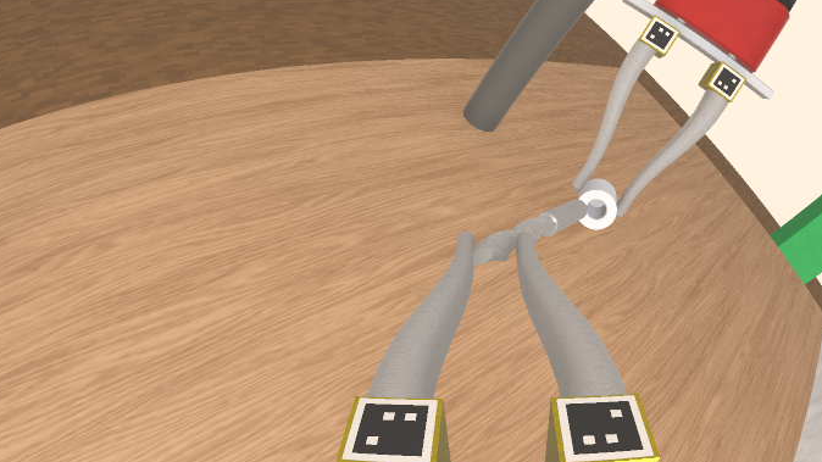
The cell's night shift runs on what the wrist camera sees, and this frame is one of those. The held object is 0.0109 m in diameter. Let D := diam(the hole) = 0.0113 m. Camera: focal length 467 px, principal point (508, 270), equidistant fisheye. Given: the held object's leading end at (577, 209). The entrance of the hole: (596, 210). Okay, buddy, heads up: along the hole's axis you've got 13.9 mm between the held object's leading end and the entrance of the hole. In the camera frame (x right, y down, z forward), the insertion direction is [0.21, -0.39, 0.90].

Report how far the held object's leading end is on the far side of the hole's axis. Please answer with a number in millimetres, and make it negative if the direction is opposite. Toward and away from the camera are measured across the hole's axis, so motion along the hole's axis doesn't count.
-2.5
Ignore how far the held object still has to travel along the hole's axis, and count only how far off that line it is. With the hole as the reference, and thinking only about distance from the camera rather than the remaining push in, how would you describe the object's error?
Closer to the camera than the target
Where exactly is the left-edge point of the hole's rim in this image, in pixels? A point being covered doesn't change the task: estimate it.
(586, 208)
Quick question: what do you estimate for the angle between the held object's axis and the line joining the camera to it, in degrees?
19.9 degrees
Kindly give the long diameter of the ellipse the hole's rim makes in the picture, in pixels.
20 px
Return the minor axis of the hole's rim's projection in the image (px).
19 px
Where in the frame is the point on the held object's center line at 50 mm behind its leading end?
(542, 226)
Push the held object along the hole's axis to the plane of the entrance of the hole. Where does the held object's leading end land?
(579, 202)
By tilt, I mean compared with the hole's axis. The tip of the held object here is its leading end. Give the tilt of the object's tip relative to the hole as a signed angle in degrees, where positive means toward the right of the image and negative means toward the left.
+14.8°
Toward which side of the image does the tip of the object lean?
Right
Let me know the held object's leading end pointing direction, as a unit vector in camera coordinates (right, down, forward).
[0.44, -0.27, 0.86]
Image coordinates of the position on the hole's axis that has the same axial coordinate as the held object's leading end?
(595, 217)
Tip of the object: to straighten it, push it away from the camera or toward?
Toward
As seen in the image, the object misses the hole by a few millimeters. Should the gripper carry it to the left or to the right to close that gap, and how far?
To the right, 9.9 mm
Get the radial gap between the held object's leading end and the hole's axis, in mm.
10.3 mm
